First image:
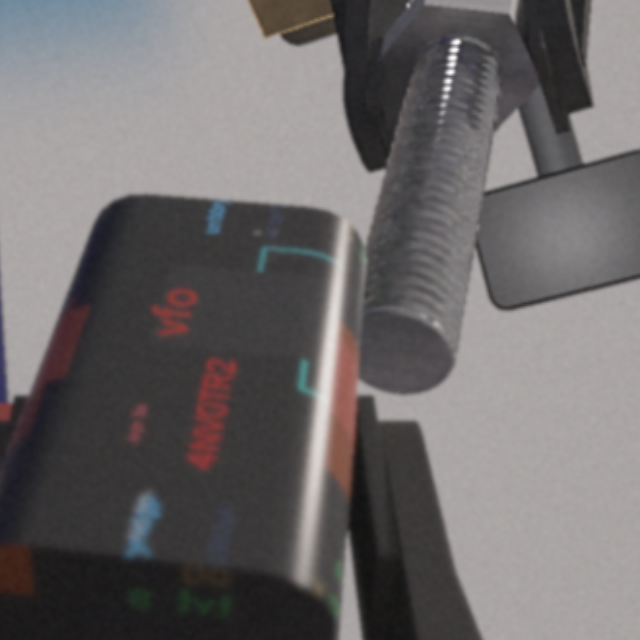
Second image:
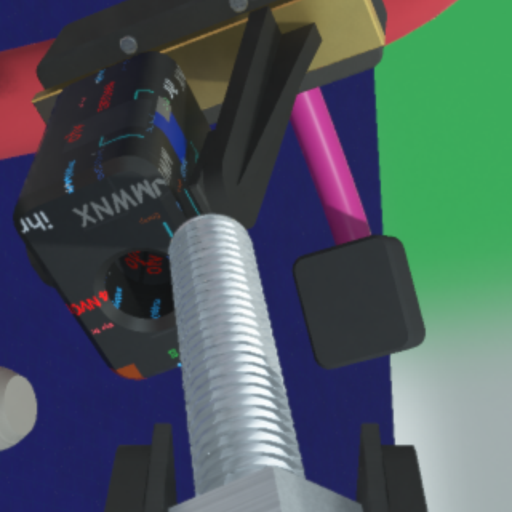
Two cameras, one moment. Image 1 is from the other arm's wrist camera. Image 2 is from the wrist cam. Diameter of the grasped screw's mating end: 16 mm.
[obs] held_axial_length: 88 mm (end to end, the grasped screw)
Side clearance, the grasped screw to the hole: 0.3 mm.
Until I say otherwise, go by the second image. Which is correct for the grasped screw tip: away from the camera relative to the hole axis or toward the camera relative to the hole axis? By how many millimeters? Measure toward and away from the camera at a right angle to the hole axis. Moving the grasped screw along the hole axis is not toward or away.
19.2 mm toward
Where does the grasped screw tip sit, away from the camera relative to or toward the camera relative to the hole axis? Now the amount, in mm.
19.2 mm toward
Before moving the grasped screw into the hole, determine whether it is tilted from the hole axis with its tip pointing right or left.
Left
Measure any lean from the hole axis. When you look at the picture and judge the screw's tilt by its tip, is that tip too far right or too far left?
The tip is too far left.
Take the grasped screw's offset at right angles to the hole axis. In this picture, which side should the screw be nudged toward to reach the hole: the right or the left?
It should be nudged toward the left.
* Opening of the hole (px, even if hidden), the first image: [237, 338]
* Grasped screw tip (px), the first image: [396, 355]
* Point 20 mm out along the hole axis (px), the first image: [255, 247]
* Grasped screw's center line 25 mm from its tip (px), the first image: [421, 243]
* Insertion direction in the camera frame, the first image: [-0.15, 0.59, -0.79]
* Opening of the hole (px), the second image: [144, 291]
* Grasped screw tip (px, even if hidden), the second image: [210, 248]
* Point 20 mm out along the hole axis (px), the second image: [134, 348]
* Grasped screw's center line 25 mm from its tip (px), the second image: [223, 325]
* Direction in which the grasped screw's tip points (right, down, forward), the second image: [-0.15, -0.60, 0.79]
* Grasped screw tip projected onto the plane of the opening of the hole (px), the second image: [212, 217]
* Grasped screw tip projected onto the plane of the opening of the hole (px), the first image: [394, 413]
